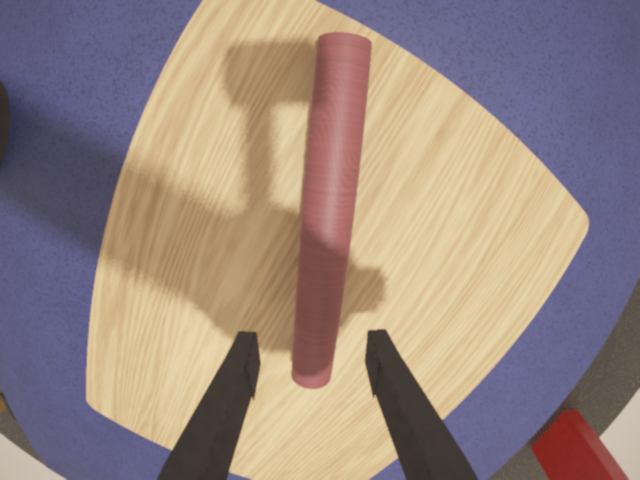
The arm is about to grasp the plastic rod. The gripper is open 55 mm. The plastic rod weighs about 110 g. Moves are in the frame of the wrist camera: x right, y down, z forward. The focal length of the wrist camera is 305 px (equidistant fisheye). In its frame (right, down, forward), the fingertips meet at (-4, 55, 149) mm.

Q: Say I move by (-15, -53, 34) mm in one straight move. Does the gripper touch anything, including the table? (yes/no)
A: yes

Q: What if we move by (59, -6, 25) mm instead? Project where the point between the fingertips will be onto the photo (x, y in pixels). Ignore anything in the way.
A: (411, 321)

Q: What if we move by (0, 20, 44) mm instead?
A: (314, 353)

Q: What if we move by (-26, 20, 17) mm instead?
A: (269, 369)

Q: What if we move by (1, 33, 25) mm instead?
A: (315, 382)

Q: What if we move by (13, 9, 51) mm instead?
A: (334, 334)

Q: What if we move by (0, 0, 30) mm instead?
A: (313, 331)
